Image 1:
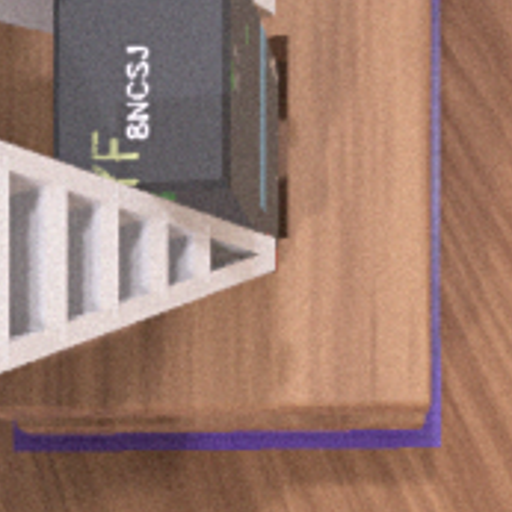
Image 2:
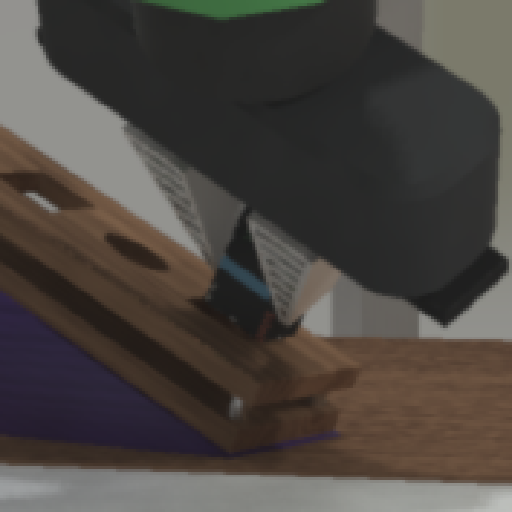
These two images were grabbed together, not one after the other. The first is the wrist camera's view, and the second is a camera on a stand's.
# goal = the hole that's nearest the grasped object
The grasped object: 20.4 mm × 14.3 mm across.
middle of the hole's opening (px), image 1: [213, 140]
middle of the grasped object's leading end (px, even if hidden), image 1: [208, 177]
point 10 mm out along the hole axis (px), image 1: [203, 105]
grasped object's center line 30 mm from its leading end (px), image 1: [147, 75]
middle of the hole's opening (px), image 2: [232, 317]
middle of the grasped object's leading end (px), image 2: [248, 319]
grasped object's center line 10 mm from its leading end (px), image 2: [263, 286]
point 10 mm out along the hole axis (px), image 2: [247, 283]
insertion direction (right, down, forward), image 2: [-0.36, 0.83, 0.42]
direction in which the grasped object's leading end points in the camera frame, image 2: [-0.35, 0.81, 0.48]
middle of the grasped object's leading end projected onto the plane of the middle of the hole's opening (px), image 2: [245, 327]
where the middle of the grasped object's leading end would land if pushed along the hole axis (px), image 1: [210, 184]

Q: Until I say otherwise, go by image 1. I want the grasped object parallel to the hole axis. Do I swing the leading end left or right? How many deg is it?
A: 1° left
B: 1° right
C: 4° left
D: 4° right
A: C

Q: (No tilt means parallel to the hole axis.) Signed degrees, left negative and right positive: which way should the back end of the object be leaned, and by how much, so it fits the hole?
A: +4°

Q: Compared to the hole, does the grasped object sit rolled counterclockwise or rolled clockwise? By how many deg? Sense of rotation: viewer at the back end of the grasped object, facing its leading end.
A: 0°

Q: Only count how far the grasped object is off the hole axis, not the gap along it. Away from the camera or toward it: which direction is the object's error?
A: Toward the camera.

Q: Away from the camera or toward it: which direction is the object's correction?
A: Away from the camera.

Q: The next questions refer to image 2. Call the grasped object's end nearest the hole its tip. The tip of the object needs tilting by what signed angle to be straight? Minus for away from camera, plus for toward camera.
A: +4°

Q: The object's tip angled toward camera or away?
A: away
